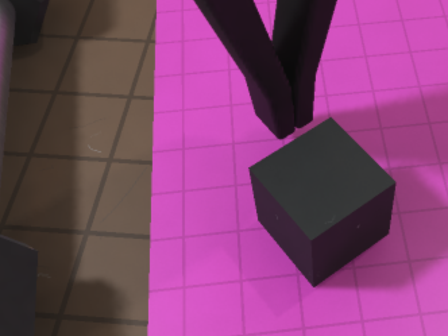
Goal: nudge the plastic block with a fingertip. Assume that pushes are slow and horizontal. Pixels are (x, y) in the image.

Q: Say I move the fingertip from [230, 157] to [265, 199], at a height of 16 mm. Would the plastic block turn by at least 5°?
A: Yes
